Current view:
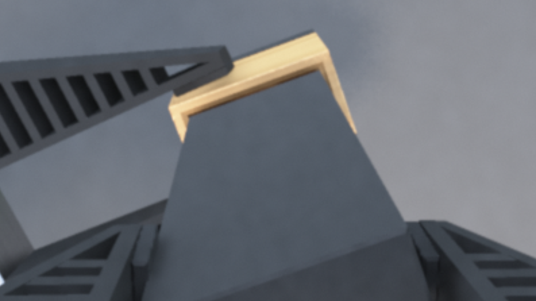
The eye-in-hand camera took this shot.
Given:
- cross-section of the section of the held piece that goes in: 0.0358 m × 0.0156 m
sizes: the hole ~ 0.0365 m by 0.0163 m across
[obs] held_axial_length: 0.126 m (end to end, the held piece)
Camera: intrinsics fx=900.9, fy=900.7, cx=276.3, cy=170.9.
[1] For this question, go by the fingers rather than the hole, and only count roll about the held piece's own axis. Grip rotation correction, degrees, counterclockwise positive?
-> -19.6°

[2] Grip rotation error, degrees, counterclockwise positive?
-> +19.6°

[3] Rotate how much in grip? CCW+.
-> -19.6°
